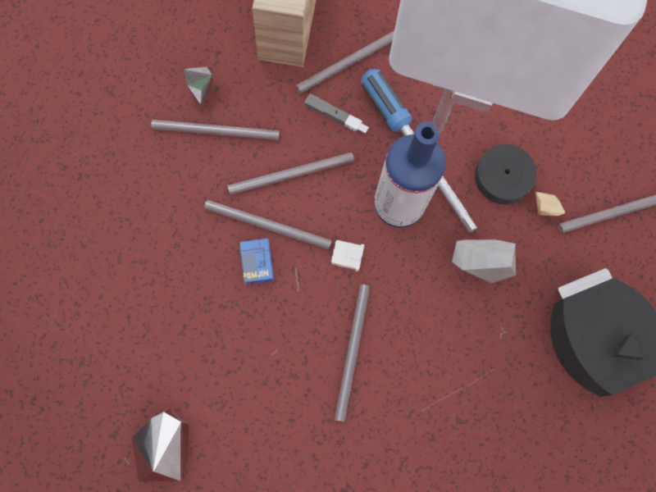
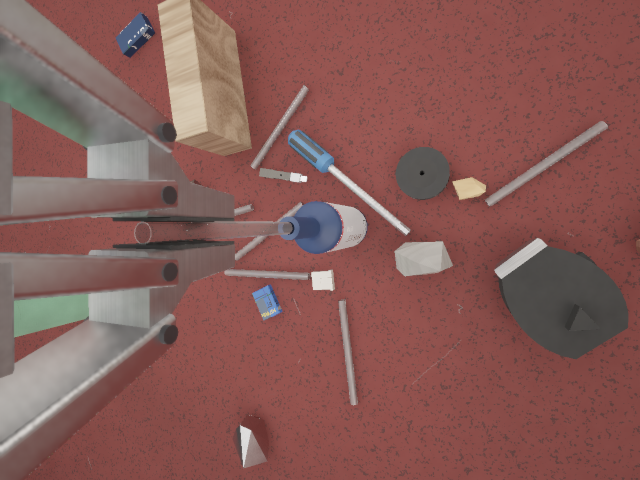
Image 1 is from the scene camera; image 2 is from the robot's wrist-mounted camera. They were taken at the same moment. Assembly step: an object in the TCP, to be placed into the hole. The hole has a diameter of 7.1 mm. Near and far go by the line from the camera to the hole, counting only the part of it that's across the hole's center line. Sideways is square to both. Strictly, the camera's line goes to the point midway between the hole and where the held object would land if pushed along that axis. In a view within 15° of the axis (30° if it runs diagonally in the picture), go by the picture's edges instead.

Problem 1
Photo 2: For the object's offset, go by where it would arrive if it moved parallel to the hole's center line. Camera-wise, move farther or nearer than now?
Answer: Farther
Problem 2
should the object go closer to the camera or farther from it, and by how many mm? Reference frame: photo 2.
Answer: farther from the camera, 3 mm
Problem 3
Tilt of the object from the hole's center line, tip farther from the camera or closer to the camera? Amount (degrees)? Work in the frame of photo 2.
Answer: 1° closer
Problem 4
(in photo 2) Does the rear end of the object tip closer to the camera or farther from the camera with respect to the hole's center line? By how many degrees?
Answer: 1° farther
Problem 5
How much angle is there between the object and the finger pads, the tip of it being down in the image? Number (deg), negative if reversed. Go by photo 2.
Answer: 0
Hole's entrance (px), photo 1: (427, 132)
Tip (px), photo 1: (437, 127)
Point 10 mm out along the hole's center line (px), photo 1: (431, 124)
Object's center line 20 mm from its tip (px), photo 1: (444, 109)
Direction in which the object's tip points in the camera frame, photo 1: [-0.02, 0.26, 0.97]
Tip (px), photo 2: (286, 228)
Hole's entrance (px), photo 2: (288, 228)
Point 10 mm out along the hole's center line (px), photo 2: (279, 228)
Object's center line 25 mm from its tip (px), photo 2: (260, 228)
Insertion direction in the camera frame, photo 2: [0.35, 0.00, 0.94]
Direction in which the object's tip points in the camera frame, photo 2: [0.36, -0.01, 0.93]
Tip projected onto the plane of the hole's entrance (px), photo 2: (294, 227)
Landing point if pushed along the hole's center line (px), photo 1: (434, 134)
